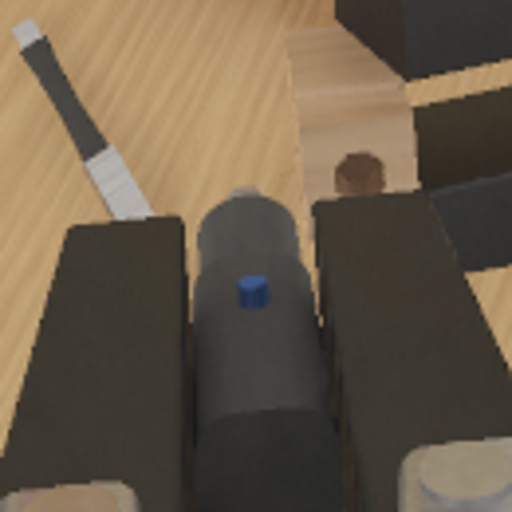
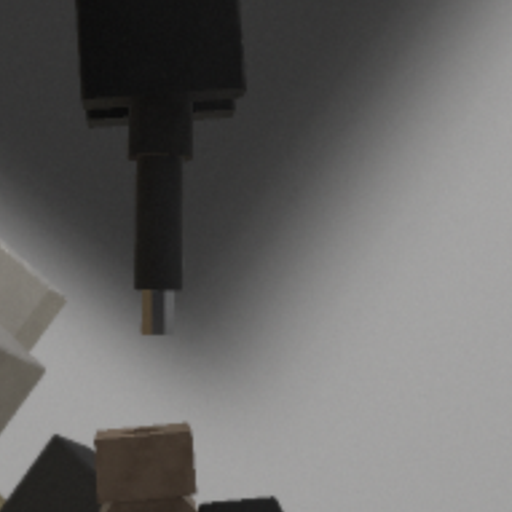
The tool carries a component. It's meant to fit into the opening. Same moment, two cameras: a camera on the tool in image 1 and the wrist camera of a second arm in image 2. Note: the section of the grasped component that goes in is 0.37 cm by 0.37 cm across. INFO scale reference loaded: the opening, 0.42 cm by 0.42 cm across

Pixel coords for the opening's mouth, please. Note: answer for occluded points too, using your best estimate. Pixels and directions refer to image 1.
(360, 178)

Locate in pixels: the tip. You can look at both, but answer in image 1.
(245, 210)

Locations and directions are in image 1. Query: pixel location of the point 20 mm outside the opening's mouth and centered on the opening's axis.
(386, 297)

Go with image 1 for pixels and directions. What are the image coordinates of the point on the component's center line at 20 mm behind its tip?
(254, 315)

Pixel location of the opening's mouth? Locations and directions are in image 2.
(142, 430)

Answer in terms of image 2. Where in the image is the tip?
(157, 335)

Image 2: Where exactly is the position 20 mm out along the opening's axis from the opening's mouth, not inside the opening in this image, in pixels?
(129, 229)

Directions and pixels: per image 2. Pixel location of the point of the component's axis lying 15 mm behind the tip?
(159, 197)

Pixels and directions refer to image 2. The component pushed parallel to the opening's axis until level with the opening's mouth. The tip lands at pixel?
(163, 420)

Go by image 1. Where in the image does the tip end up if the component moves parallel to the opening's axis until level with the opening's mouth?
(241, 162)

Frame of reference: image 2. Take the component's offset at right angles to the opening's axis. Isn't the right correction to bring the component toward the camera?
Yes

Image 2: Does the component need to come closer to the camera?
Yes.
